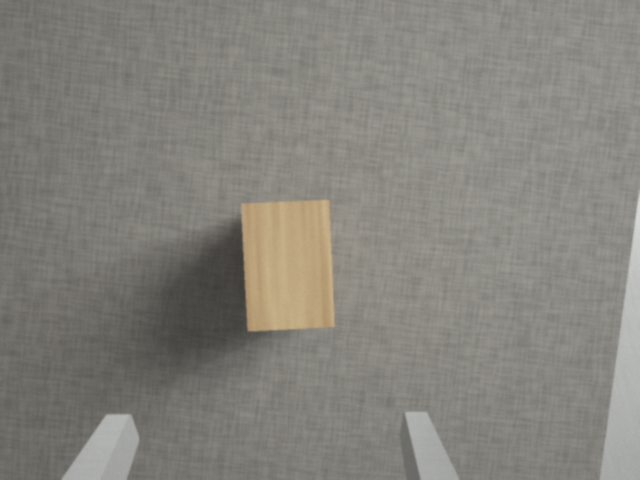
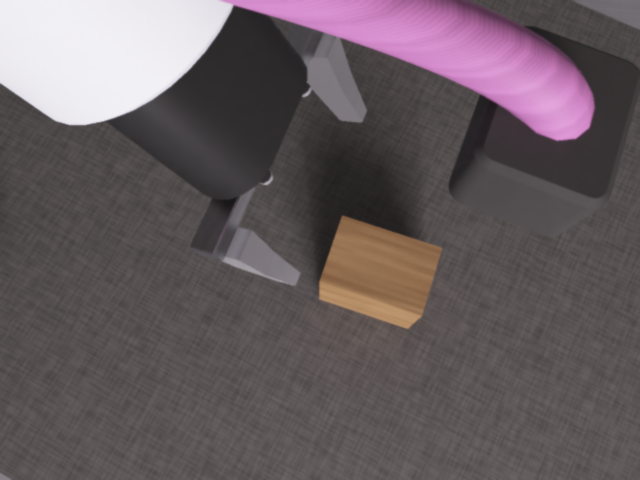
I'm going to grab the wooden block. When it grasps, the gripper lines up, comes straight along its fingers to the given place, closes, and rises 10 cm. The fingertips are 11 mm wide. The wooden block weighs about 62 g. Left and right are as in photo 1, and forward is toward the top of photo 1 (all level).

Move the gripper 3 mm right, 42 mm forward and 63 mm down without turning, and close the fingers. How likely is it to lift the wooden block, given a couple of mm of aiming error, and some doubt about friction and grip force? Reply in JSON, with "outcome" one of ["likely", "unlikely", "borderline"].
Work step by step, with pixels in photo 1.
Open fingertips: [205, 245] and [376, 245]
Their height above the table: 61 mm
Way in: clear.
Between the pads: nothing. They close 6 mm short of it.
Answer: {"outcome": "unlikely"}
